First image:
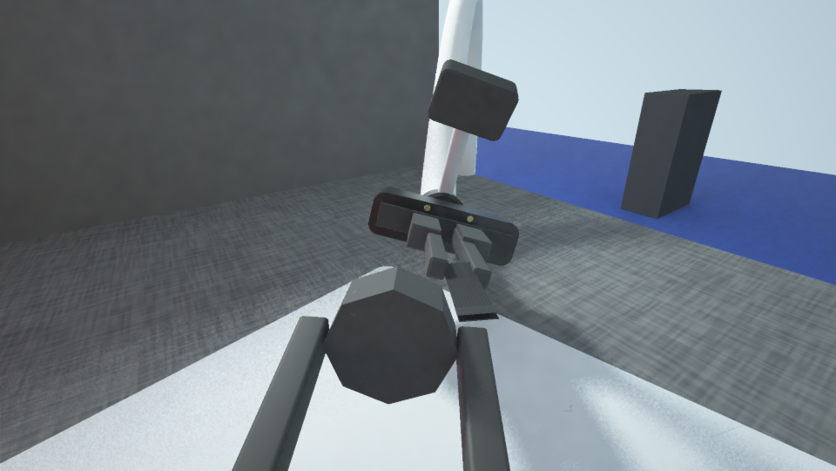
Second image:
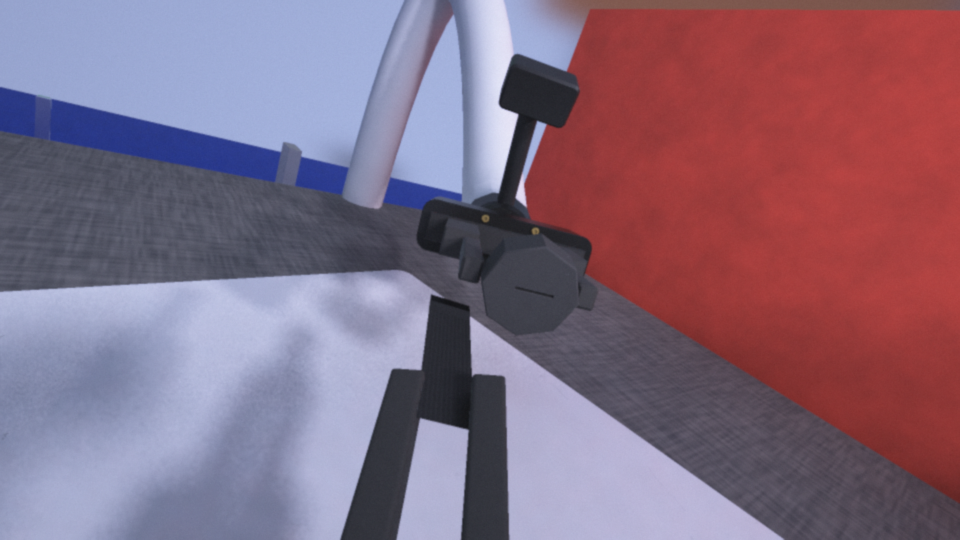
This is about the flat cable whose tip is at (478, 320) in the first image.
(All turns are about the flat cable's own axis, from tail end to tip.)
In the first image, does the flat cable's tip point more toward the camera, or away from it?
Toward
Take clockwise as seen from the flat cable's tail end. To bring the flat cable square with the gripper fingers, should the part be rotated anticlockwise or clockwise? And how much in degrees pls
18° anticlockwise
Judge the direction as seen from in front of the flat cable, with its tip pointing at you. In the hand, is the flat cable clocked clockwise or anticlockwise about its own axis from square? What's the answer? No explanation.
Anticlockwise
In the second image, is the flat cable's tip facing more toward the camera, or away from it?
Away
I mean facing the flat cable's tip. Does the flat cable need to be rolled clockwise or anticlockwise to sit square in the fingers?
Clockwise
